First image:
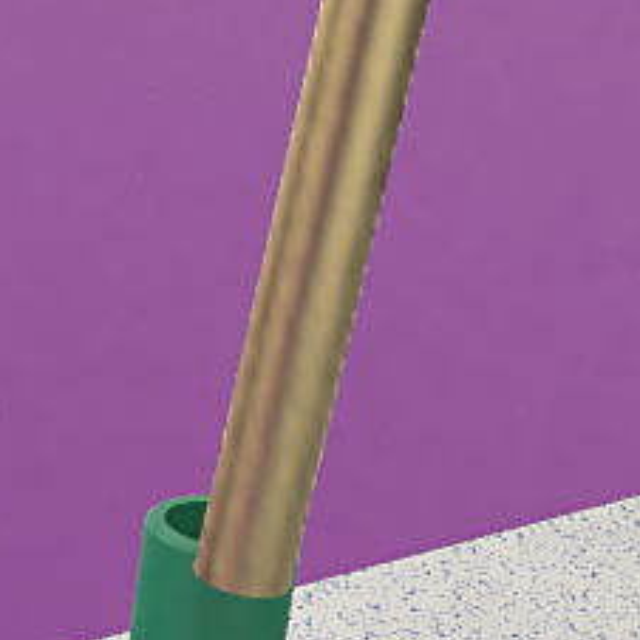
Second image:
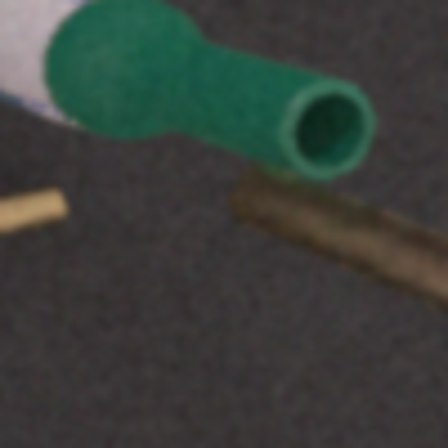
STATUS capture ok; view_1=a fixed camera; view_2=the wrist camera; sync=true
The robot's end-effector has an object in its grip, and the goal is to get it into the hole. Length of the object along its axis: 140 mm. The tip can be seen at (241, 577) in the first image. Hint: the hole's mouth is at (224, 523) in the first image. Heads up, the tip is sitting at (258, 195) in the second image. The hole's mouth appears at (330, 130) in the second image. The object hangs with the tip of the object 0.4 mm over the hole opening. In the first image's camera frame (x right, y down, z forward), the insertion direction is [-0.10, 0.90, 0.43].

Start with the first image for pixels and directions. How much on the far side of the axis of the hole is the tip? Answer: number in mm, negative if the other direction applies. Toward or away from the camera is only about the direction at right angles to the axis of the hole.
-10.1
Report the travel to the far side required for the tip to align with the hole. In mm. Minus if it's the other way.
10.1
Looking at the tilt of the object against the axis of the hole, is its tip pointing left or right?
Left
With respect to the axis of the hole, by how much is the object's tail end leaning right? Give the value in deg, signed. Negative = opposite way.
4
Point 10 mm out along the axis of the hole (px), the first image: (243, 390)
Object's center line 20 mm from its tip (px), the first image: (306, 298)
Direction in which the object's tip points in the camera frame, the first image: [-0.17, 0.89, 0.41]
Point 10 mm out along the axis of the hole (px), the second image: (386, 148)
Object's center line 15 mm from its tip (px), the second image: (349, 232)
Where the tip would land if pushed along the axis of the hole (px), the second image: (256, 194)
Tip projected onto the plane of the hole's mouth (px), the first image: (241, 582)
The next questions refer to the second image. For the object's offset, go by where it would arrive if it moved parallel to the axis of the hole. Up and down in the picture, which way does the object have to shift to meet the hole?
Up
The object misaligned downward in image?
Yes
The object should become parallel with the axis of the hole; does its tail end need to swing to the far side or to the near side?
Near side
